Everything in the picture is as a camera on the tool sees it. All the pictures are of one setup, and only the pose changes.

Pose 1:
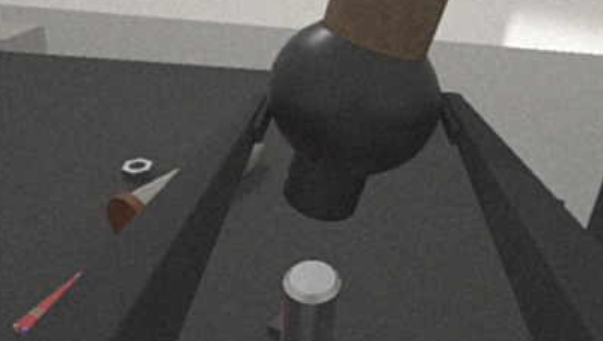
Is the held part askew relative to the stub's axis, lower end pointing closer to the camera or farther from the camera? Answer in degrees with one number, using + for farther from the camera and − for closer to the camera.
-1
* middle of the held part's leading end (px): (319, 197)
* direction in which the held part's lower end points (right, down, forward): [-0.31, 0.89, 0.33]
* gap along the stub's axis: 33 mm

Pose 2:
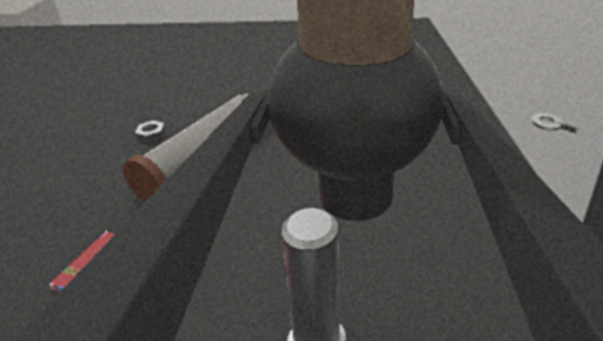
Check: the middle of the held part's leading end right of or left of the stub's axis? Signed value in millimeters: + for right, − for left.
16
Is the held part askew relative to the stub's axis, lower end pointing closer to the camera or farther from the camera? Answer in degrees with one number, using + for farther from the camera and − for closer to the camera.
0
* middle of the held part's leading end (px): (356, 195)
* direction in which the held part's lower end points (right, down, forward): [0.00, 0.88, 0.48]
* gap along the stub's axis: 17 mm

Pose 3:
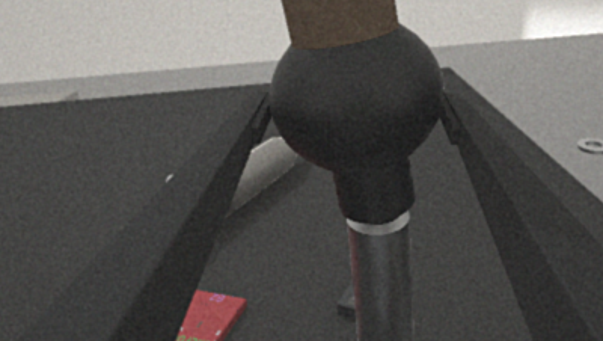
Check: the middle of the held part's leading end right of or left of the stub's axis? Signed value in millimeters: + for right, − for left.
0
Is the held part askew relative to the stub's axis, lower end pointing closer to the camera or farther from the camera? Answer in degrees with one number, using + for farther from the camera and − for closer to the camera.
0
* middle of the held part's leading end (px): (377, 201)
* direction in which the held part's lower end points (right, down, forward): [0.18, 0.93, 0.31]
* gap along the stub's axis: 3 mm

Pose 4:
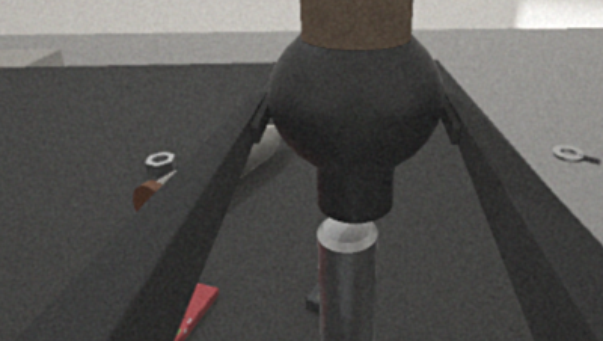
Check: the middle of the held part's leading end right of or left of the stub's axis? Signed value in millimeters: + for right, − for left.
2
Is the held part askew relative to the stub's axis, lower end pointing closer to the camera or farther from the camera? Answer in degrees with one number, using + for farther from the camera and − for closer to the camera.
0
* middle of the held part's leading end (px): (355, 201)
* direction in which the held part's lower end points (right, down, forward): [-0.01, 0.93, 0.37]
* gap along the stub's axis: 10 mm

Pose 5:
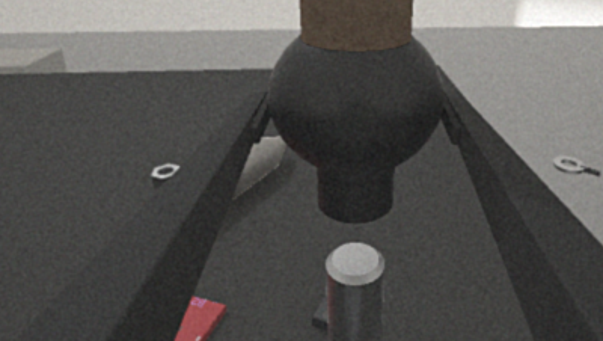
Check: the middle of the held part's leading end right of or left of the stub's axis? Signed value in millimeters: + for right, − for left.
0
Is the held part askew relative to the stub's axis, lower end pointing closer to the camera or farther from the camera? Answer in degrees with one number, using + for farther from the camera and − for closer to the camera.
0
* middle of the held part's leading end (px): (355, 200)
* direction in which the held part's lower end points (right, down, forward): [-0.01, 0.93, 0.38]
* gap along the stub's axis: 23 mm

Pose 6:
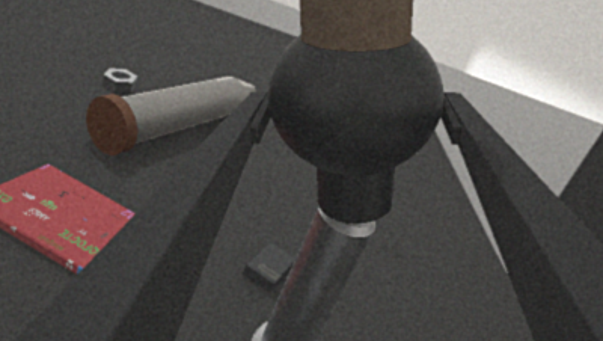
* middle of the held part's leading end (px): (355, 200)
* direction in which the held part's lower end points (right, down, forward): [-0.01, 0.93, 0.38]
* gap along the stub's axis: 5 mm

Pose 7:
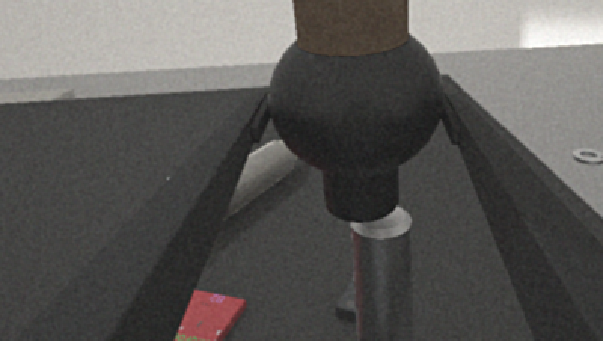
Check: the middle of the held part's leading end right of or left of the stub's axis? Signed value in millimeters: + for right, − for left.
-6
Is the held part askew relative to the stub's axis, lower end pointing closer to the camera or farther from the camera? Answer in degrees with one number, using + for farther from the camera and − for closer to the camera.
6
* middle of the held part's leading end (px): (362, 199)
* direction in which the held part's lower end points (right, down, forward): [0.05, 0.91, 0.41]
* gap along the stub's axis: 6 mm

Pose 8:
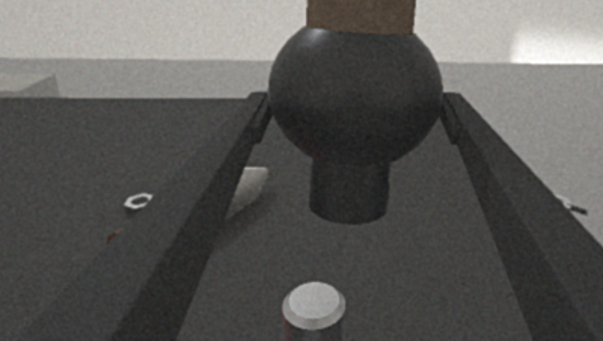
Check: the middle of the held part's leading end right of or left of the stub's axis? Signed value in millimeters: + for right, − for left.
10
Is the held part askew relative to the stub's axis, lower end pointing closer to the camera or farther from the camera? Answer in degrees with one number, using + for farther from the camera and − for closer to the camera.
-6
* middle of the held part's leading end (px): (348, 206)
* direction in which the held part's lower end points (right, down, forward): [-0.06, 0.98, 0.20]
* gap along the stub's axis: 30 mm
